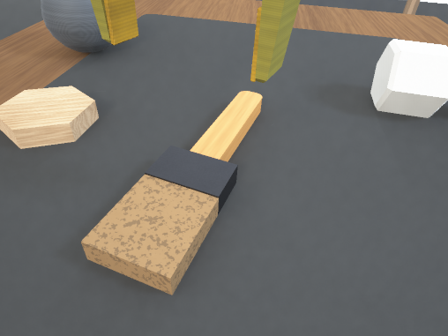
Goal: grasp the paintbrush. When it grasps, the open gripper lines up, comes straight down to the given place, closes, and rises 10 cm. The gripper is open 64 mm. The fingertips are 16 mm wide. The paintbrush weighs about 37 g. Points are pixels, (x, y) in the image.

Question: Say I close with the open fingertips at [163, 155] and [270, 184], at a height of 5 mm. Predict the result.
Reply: It's held firmly, and lifts cleanly.
